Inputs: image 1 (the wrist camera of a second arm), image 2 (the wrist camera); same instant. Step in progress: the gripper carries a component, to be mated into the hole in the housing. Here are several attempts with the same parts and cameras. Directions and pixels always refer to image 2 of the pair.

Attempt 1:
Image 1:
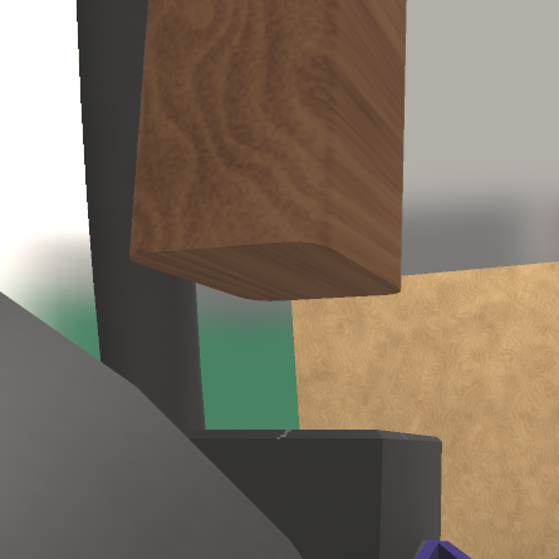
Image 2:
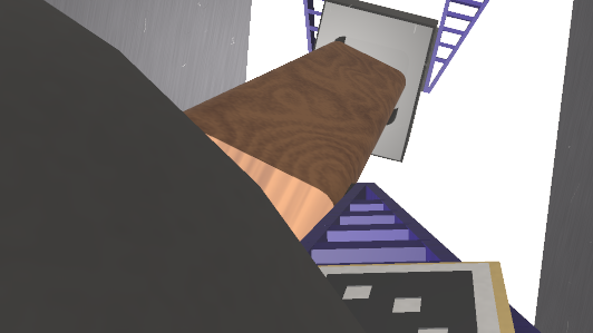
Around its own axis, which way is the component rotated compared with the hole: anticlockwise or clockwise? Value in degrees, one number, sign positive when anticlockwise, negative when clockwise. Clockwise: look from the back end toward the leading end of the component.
-13
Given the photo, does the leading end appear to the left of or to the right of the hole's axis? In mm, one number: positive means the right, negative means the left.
0
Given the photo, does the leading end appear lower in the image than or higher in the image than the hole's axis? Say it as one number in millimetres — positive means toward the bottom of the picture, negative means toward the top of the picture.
0
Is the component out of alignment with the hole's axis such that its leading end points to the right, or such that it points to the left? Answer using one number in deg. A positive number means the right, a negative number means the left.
0
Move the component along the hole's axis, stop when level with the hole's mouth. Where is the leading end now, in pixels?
[364, 80]
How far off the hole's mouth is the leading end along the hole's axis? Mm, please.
27 mm

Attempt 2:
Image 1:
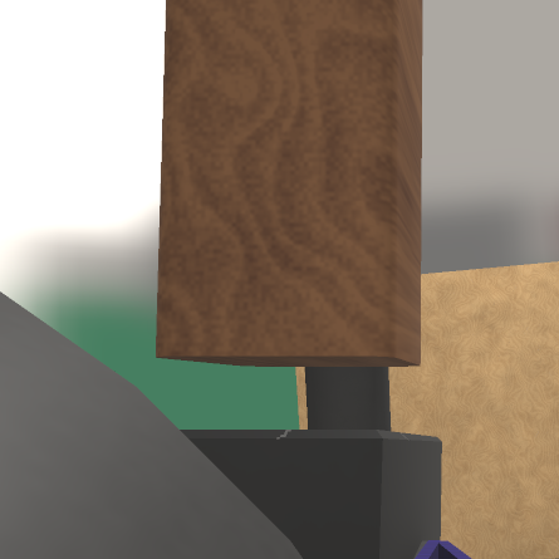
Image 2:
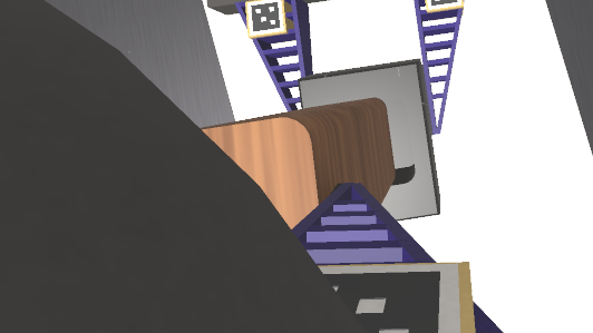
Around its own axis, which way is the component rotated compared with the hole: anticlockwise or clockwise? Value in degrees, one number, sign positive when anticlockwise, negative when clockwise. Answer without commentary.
0
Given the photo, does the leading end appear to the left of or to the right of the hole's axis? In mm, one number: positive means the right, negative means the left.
-7
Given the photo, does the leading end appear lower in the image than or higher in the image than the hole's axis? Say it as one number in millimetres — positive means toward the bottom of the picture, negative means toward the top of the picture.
-2
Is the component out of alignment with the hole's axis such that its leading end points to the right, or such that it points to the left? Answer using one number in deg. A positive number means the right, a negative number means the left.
+1
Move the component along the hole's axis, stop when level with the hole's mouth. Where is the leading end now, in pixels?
[351, 140]
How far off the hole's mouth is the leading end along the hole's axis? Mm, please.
12 mm

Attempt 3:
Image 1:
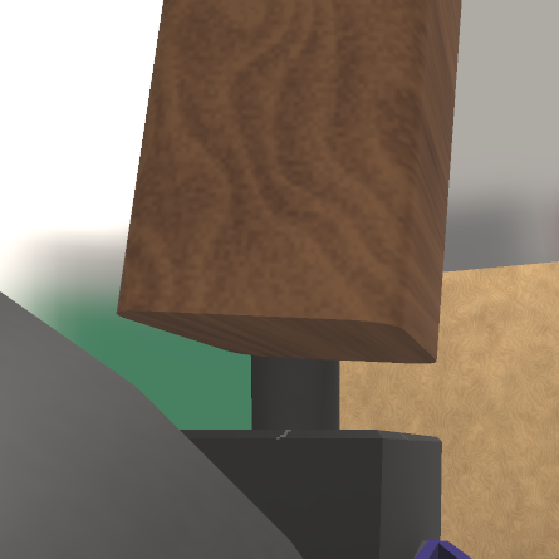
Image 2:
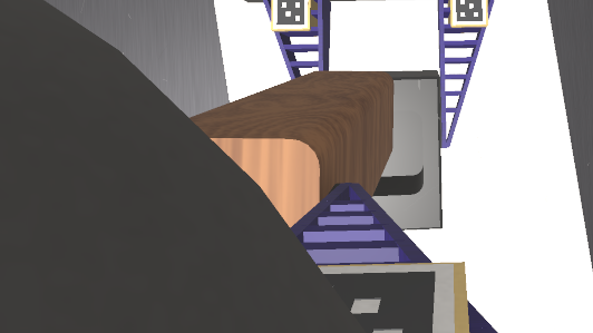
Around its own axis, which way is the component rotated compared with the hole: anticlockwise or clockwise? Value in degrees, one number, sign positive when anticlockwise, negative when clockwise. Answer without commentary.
-2
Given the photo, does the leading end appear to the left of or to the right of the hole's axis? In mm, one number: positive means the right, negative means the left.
-11
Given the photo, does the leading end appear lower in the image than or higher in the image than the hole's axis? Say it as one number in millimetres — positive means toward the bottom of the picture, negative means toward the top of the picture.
-18
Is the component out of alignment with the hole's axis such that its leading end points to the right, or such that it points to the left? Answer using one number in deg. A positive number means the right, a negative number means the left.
+3
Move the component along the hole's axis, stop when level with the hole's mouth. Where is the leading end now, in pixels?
[353, 109]
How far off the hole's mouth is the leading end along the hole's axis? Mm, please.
13 mm

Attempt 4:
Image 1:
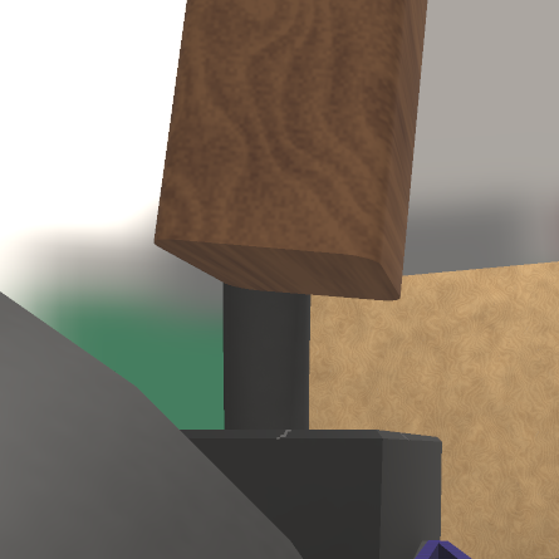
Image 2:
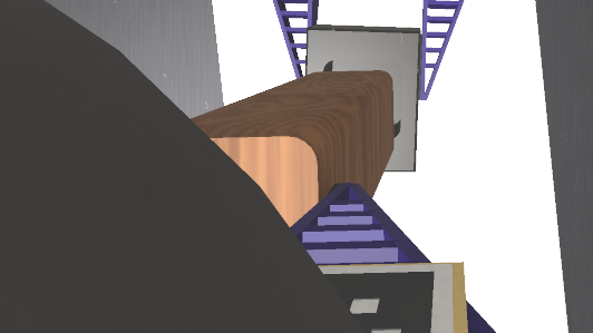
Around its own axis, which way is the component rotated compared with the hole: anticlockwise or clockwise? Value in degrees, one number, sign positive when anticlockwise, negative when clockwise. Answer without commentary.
+3
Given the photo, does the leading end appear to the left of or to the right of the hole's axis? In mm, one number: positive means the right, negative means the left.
-2
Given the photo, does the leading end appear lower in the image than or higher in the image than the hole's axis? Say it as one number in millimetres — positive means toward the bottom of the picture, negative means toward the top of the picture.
0
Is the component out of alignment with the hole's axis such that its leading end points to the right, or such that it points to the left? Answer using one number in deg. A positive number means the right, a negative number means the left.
+4
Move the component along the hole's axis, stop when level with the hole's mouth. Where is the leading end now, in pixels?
[356, 101]
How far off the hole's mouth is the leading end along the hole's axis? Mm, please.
28 mm
